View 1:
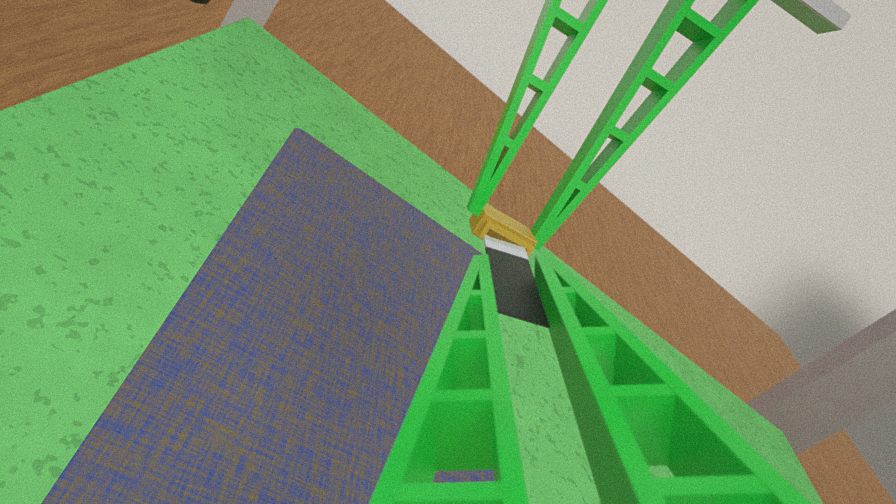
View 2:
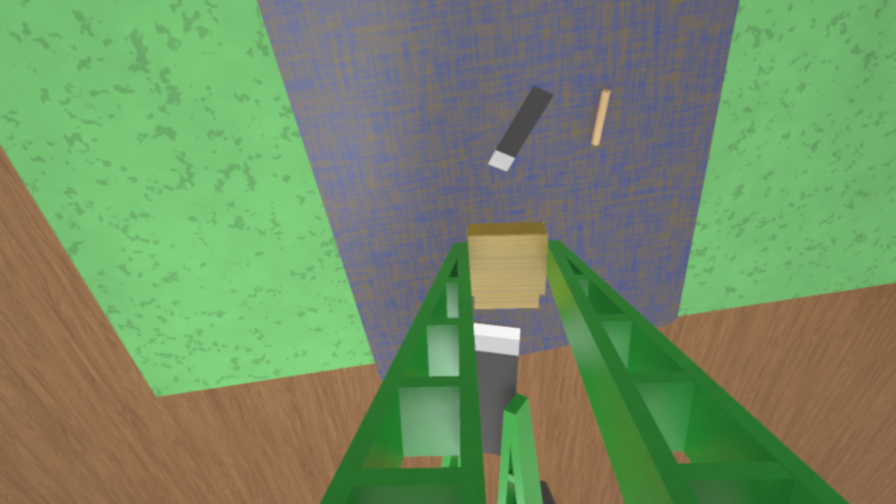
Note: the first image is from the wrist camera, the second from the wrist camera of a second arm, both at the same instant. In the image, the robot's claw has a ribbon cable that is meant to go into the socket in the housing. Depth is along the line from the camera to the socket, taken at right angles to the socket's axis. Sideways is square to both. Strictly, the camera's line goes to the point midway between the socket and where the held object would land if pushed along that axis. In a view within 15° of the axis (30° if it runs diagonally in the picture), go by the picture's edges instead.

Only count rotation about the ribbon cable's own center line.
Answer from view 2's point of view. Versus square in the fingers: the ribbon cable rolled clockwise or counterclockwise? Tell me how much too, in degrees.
counterclockwise, 20 degrees
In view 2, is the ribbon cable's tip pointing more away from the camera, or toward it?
toward
